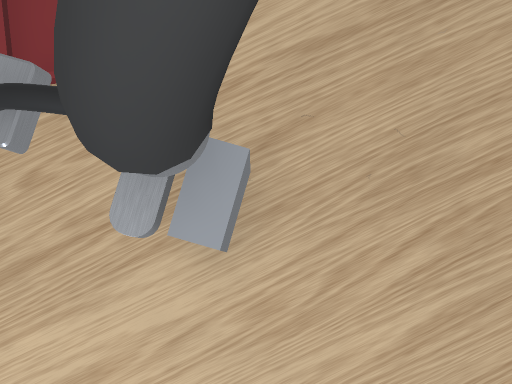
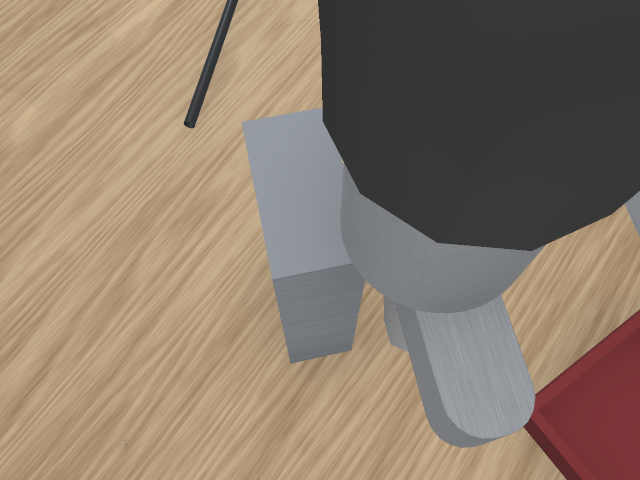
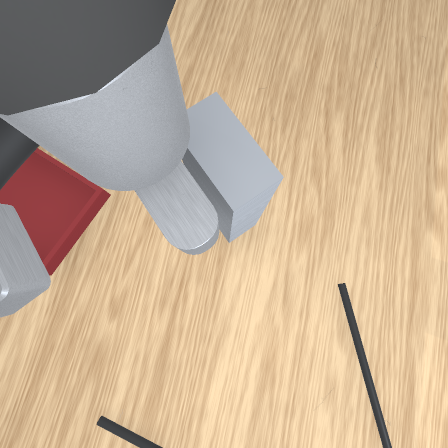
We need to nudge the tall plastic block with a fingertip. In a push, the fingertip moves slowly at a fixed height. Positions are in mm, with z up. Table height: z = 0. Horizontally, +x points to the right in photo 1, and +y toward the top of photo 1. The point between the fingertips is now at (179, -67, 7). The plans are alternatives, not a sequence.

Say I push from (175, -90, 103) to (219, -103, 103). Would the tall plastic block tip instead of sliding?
Yes

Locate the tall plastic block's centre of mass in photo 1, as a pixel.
(213, 199)

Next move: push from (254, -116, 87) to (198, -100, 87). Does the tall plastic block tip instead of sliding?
Yes.
